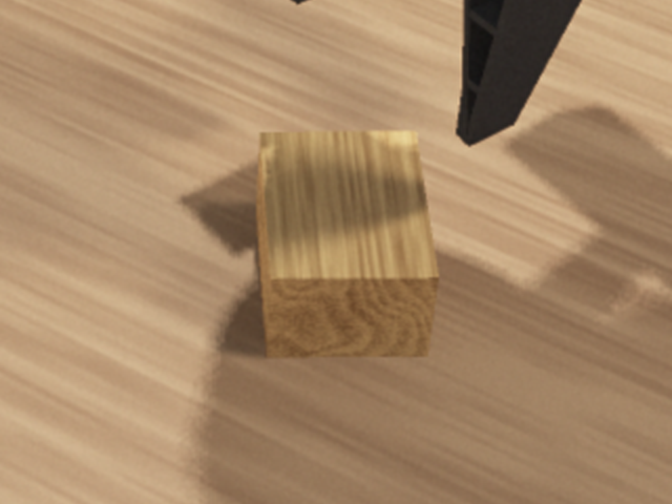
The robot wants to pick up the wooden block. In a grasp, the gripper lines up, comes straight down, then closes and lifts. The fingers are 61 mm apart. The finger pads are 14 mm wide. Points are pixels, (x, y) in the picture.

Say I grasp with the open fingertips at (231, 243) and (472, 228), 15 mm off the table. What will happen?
It's held firmly, and lifts cleanly.
